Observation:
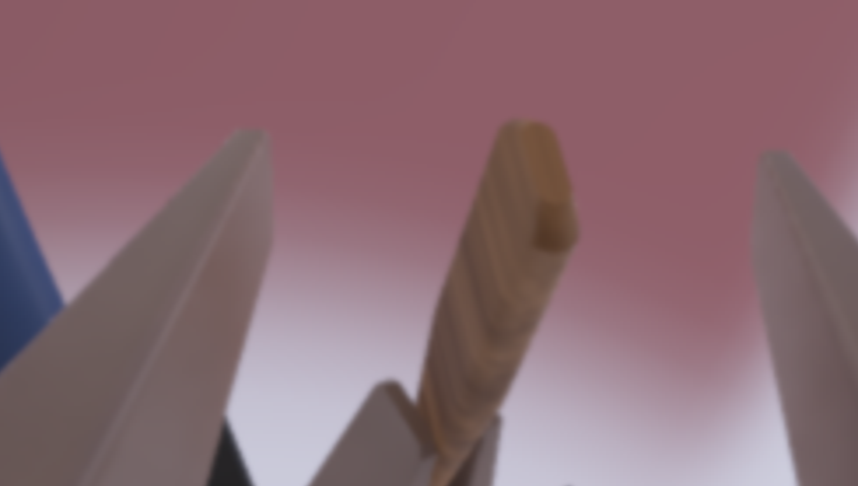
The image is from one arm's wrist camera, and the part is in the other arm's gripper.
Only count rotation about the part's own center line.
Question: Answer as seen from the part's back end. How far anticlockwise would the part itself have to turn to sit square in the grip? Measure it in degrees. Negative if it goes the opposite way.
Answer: -18.4
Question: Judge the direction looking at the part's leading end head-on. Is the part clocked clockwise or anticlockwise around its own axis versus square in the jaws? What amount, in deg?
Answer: clockwise, 18.4°
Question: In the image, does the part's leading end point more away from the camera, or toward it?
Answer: toward
